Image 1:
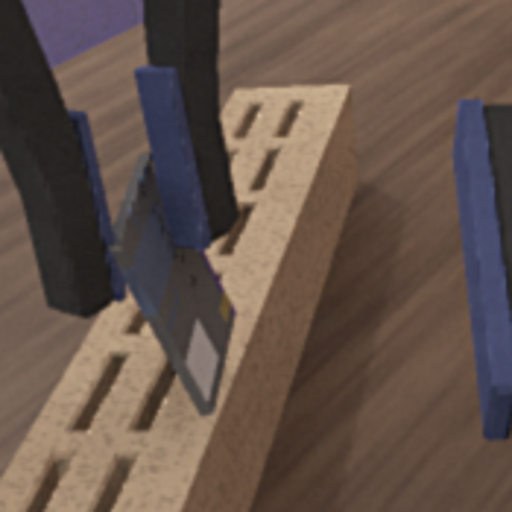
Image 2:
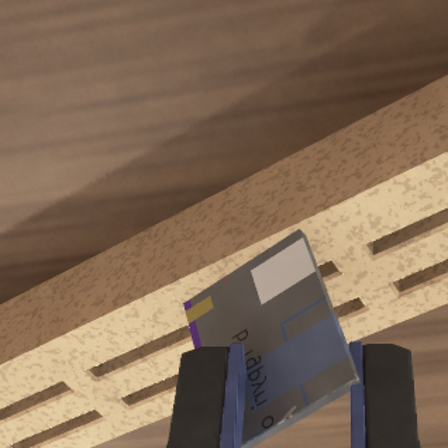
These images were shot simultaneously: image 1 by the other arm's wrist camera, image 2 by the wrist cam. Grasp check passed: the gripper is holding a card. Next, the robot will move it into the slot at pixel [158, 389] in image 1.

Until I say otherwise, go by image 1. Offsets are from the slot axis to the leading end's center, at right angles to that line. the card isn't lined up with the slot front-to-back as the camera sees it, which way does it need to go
back, away from the camera
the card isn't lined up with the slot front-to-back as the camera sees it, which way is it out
forward, toward the camera
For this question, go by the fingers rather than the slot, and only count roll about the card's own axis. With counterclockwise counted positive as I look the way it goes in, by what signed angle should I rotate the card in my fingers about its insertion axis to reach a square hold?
-29°
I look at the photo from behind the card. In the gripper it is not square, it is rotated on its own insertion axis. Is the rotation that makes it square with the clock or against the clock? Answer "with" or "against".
with
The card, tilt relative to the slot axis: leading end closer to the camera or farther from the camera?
Farther
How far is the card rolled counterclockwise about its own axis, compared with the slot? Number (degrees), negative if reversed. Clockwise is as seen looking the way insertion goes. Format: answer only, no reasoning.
0
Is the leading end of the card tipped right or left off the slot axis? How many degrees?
Right, 18 degrees
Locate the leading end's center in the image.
x=220, y=363
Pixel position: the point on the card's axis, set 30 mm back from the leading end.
x=134, y=208
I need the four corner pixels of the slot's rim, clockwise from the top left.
x=168, y=352, x=184, y=351, x=148, y=429, x=130, y=430
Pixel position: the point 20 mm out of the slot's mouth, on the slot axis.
x=142, y=271
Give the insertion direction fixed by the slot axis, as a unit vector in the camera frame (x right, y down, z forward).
[0.10, 0.94, 0.34]
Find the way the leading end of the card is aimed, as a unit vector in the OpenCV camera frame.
[0.39, 0.80, 0.45]
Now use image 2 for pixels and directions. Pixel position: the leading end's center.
x=243, y=268
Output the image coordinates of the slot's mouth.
x=276, y=293
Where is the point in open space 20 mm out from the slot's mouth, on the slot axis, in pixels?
x=266, y=373
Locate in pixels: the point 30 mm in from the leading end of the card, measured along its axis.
x=287, y=410
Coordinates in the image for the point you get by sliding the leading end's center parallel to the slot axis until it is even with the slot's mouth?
x=246, y=251
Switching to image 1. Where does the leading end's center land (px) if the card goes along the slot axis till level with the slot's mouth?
x=223, y=391
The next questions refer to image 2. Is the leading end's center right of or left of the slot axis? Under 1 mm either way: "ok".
Left
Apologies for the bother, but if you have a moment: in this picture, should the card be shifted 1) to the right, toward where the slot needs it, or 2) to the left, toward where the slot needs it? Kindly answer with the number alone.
1
